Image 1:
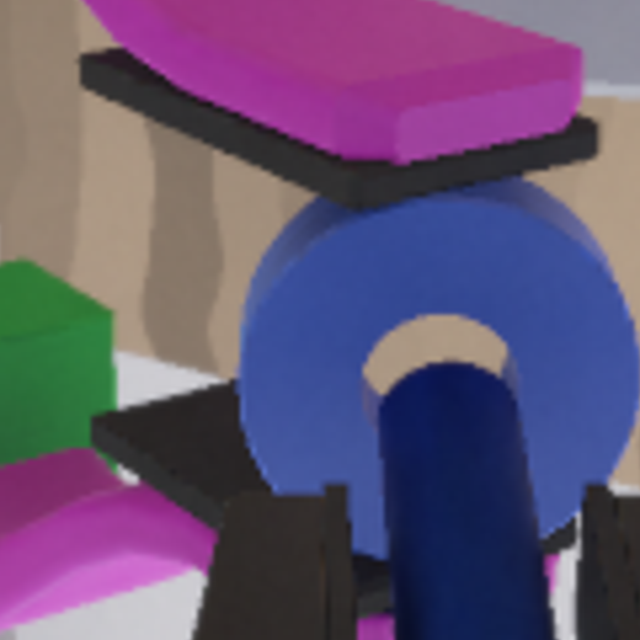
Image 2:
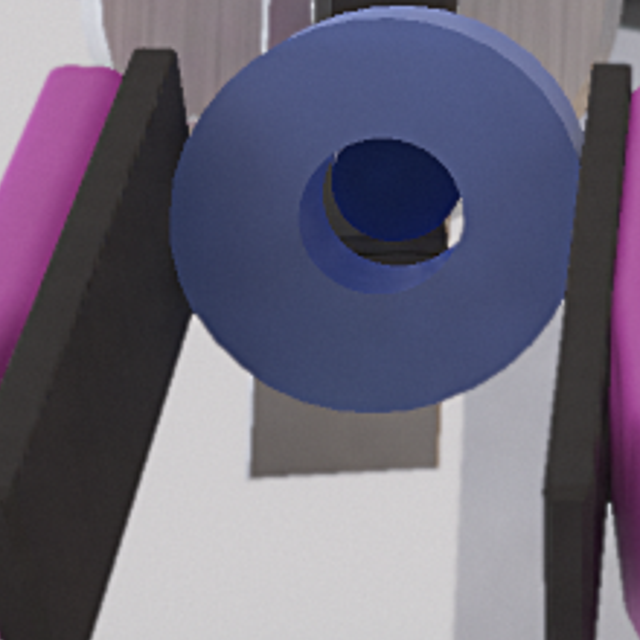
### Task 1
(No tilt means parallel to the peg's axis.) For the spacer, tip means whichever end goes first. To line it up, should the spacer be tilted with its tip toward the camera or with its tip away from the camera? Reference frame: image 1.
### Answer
Tilt it 10° with its tip away from the camera.
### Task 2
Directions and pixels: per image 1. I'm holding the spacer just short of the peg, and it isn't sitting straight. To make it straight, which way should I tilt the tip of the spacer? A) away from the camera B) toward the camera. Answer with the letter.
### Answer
A
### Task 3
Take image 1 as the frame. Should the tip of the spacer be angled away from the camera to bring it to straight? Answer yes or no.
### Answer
yes
